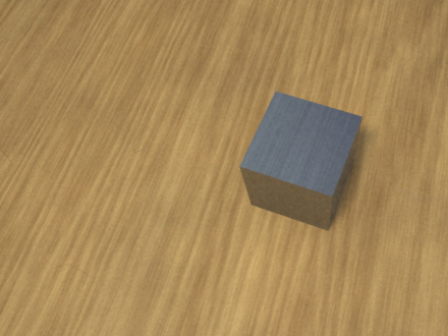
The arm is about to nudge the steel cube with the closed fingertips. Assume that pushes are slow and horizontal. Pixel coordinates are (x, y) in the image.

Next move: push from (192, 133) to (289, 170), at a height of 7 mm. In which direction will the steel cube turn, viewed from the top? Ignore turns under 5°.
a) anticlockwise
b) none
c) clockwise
b
